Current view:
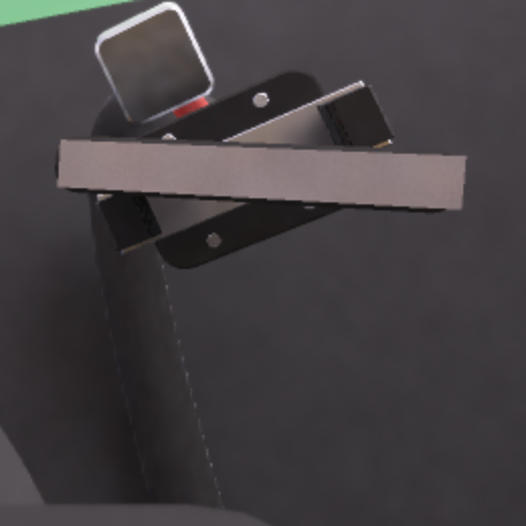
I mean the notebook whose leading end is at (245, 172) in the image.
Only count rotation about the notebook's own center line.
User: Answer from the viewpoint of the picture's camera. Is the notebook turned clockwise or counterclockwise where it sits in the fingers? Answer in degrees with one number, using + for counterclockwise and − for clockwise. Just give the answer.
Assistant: -27.3

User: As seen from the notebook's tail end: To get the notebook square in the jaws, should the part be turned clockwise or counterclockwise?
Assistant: Clockwise

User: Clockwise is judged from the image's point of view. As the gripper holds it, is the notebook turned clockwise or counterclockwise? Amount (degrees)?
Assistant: 27.3° clockwise
